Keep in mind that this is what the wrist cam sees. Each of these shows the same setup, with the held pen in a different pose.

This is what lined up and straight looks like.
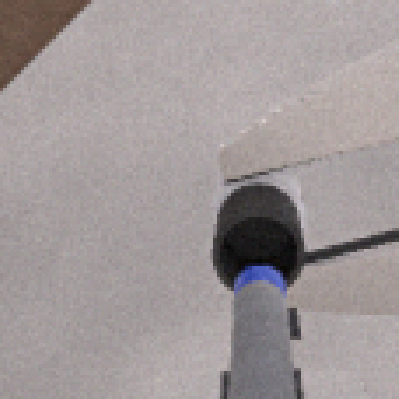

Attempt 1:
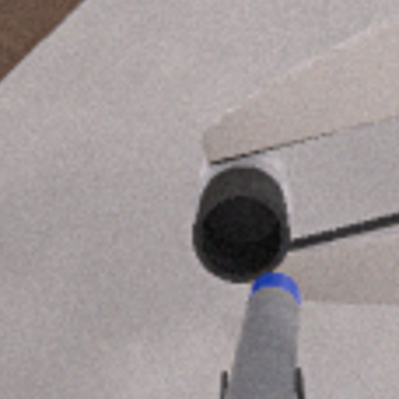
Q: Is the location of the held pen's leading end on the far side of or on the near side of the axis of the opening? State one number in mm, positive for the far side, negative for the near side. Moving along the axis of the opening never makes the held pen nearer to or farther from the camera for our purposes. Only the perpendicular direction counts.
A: 7.4
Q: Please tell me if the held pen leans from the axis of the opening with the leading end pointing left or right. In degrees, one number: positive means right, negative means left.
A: 4
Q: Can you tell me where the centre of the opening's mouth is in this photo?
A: [241, 236]
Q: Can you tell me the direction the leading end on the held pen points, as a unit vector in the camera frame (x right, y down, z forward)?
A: [0.02, -0.12, 0.99]

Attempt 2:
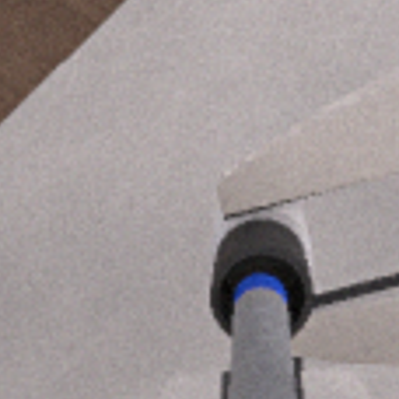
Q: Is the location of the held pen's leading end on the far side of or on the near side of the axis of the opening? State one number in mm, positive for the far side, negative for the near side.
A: 0.1
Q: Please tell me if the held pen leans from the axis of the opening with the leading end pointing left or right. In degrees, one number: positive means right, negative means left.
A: 0
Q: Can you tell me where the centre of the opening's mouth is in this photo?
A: [262, 296]
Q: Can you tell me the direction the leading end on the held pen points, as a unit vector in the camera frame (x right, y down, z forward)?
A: [-0.05, -0.11, 0.99]

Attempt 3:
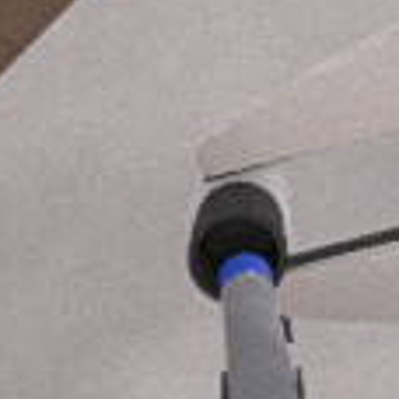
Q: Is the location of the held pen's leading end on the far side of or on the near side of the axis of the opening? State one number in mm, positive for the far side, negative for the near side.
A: 1.0
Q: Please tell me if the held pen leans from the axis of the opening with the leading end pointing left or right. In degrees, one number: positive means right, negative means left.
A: -4
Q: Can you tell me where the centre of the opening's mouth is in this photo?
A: [237, 257]
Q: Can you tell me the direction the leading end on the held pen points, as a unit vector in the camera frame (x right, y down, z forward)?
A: [-0.12, -0.22, 0.97]

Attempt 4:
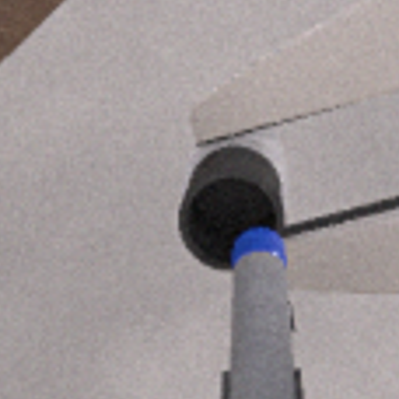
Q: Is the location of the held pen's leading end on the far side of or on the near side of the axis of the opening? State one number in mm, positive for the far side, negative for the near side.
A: 4.4
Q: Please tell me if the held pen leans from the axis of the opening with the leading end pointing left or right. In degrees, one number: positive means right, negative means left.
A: -1
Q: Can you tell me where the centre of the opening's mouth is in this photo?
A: [231, 220]
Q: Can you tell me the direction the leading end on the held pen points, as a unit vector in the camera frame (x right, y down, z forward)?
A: [-0.05, -0.37, 0.93]

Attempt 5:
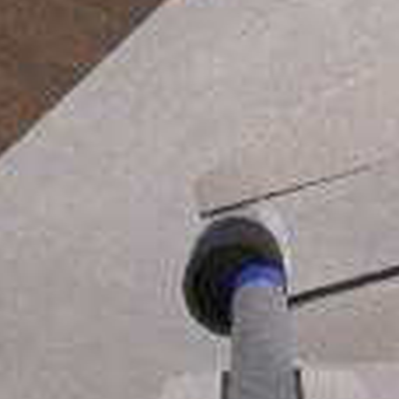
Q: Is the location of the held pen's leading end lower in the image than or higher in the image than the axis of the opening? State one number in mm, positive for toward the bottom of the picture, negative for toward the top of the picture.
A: 0.1
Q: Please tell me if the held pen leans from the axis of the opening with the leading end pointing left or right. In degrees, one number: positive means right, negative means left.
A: 0
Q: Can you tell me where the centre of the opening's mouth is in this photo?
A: [234, 285]
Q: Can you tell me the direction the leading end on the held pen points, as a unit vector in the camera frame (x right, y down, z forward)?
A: [-0.05, -0.16, 0.99]

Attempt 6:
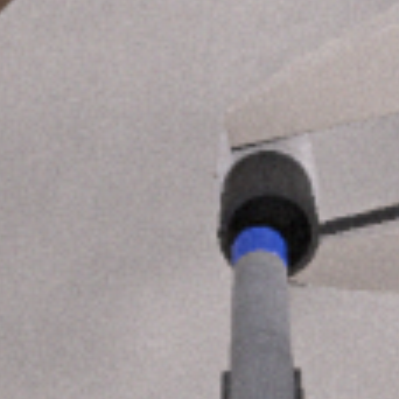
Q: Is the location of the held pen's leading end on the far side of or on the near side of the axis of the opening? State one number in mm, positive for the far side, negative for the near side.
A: -0.1
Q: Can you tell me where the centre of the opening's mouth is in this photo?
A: [269, 234]
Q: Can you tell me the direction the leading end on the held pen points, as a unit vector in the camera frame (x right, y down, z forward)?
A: [-0.05, -0.38, 0.92]

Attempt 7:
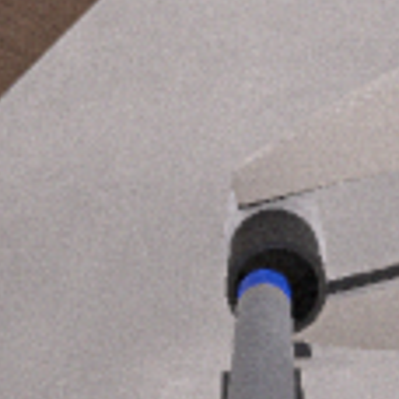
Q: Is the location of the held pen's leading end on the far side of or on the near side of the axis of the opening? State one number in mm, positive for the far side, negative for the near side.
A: -1.1
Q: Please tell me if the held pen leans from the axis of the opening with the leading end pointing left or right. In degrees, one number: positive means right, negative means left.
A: 1
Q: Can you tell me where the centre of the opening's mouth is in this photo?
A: [276, 289]
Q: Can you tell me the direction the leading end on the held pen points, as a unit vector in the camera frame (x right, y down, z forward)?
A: [-0.03, -0.14, 0.99]
